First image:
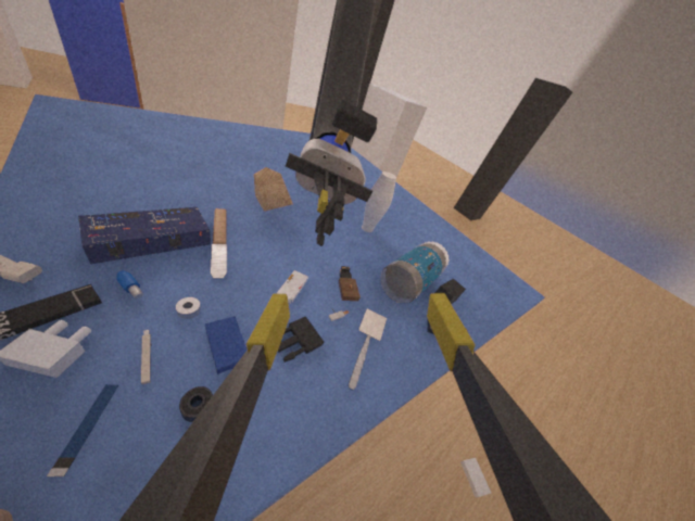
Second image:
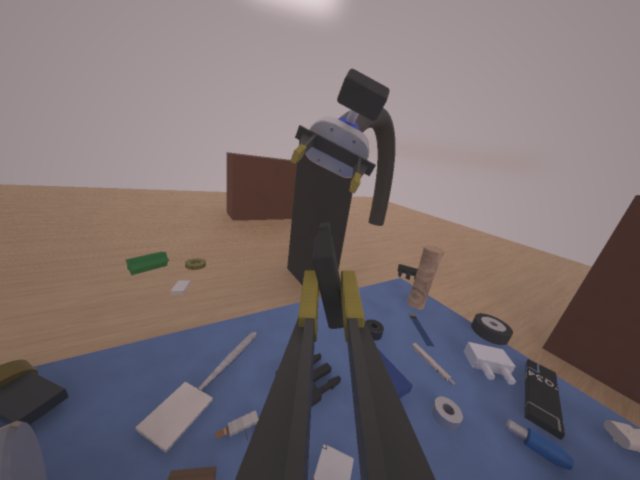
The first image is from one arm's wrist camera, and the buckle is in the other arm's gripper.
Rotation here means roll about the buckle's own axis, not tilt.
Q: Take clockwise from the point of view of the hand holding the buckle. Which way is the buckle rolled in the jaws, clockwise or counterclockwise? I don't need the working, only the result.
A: counterclockwise

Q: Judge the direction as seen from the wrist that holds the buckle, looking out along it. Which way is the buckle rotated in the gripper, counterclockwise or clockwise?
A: counterclockwise

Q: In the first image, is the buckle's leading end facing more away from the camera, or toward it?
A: toward

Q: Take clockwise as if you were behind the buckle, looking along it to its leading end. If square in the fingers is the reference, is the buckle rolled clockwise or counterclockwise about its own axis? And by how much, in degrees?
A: counterclockwise, 10°

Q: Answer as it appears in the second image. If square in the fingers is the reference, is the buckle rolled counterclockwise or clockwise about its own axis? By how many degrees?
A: counterclockwise, 10°

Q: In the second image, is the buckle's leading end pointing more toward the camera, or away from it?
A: away
